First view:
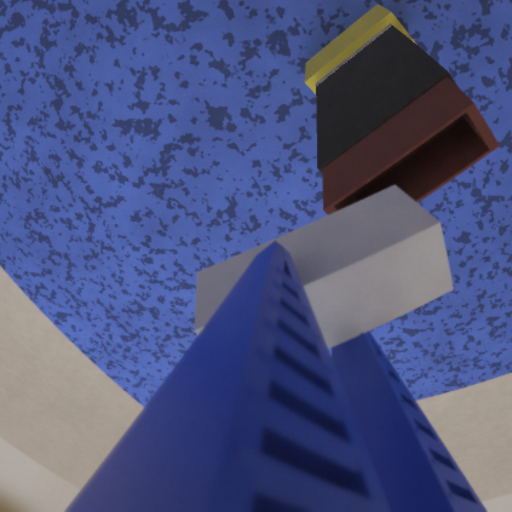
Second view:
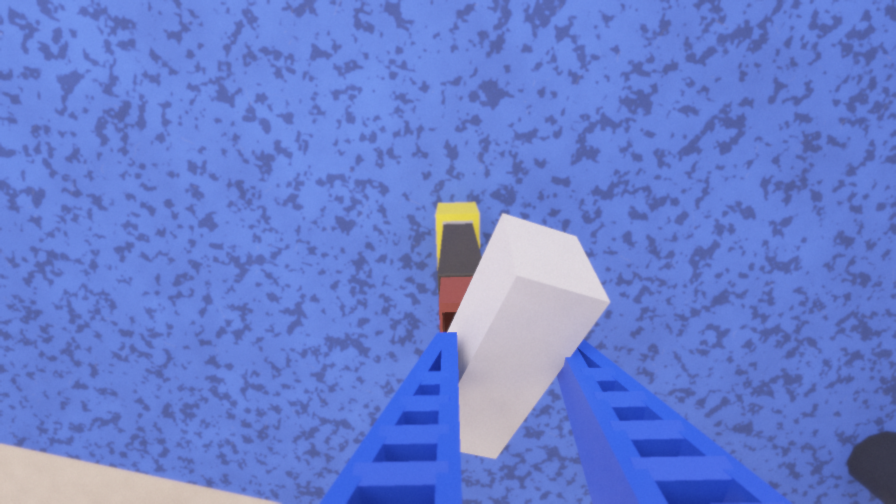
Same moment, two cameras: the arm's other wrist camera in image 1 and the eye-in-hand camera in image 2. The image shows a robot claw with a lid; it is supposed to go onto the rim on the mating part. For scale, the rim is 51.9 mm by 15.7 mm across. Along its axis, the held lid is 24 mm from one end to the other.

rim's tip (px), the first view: [412, 178]
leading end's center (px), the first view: [309, 258]
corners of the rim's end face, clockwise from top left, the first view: [323, 209], [473, 102], [500, 145], [355, 243]
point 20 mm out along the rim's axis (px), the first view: [428, 219]
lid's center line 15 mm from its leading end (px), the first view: [322, 289]
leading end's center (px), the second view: [494, 310]
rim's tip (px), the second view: [465, 375]
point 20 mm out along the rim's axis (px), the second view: [467, 415]
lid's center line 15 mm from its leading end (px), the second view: [500, 352]
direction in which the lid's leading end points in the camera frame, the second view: [0.01, -0.55, 0.84]
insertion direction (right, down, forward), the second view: [0.01, -0.27, 0.96]
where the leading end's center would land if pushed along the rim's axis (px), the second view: [488, 287]
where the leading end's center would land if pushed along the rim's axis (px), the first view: [310, 219]
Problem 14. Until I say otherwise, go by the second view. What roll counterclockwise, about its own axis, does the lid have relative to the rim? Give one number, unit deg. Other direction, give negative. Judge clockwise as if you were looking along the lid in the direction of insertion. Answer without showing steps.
-20.5
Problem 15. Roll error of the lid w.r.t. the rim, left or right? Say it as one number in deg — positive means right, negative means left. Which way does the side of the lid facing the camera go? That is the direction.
20.5
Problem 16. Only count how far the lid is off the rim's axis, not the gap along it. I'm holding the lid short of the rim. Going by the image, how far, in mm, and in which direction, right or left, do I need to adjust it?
11 mm, left
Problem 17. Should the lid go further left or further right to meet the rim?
left
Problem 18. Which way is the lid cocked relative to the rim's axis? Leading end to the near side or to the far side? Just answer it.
near side
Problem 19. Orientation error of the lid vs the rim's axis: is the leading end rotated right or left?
right
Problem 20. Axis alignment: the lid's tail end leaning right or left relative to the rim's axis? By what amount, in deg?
2.4° left
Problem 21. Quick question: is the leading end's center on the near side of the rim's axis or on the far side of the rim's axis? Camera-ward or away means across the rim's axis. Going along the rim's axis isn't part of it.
near side
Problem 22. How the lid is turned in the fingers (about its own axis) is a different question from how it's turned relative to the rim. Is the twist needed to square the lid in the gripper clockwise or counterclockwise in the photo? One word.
counterclockwise
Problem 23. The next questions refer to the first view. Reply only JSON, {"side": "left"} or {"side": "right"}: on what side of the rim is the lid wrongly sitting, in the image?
{"side": "left"}
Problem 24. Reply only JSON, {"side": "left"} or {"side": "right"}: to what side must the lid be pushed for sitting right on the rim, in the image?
{"side": "right"}
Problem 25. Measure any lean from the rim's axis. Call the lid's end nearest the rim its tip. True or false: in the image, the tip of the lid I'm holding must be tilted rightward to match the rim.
True
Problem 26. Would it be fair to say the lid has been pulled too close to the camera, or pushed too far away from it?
pushed
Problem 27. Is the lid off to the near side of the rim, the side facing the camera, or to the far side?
far
